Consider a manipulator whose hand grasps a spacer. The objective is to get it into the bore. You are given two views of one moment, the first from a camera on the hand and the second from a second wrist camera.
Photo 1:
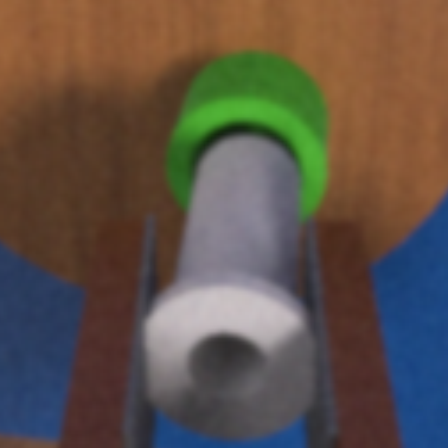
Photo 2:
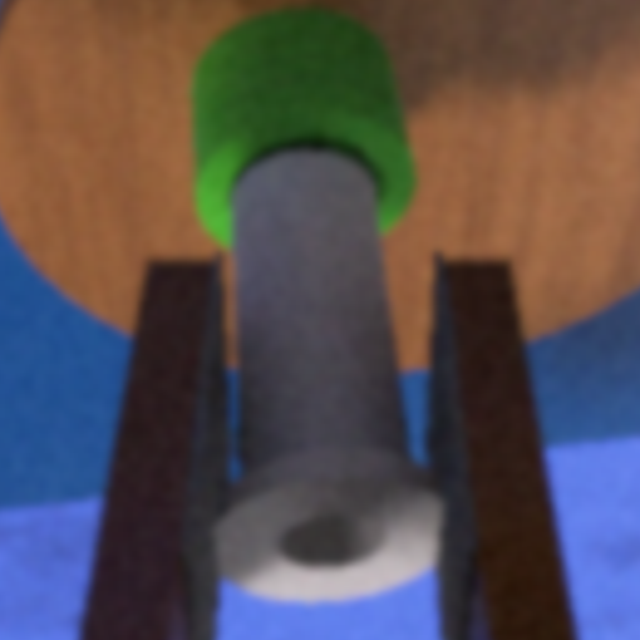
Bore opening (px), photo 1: [245, 171]
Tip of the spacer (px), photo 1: [248, 182]
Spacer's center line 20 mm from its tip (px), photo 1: [236, 287]
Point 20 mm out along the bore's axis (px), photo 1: [225, 272]
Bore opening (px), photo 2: [307, 192]
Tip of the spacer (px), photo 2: [303, 200]
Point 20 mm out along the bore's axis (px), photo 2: [335, 387]
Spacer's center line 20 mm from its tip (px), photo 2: [320, 400]
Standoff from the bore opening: 1.5 mm
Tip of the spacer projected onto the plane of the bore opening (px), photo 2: [301, 188]
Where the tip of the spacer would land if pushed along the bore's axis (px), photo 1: [249, 175]

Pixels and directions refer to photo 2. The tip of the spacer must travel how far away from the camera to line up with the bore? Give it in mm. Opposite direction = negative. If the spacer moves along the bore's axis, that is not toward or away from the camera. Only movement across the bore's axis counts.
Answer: 0.7

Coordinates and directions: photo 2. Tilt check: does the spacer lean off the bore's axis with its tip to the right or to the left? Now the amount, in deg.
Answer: Right, 2°

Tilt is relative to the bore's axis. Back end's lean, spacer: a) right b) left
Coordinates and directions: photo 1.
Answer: a

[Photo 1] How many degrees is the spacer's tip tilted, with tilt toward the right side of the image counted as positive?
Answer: -2°
